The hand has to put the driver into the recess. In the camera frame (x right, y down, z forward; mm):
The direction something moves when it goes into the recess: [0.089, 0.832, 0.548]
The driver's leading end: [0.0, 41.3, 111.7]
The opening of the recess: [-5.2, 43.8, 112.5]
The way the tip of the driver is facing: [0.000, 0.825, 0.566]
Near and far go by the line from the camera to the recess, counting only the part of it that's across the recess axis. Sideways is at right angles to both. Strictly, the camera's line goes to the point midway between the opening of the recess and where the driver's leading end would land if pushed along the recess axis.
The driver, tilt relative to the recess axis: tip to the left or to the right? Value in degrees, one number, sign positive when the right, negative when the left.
-5

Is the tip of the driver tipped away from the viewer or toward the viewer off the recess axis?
Away

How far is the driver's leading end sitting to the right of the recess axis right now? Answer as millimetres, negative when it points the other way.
5.4
